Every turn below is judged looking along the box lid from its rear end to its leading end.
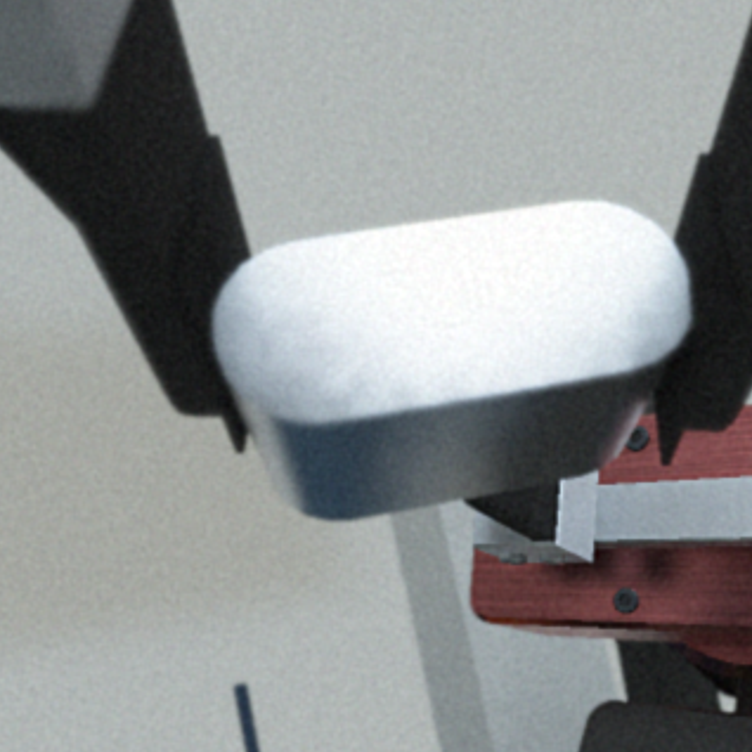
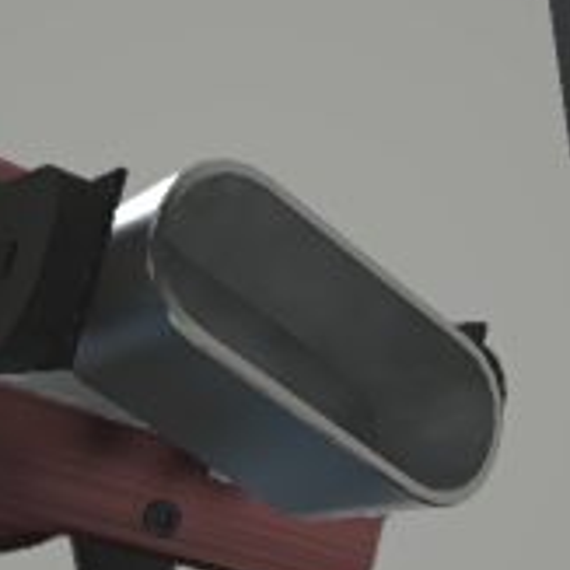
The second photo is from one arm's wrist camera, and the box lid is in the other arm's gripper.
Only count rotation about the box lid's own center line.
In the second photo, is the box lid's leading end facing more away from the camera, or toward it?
toward
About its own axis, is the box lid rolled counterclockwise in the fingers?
yes
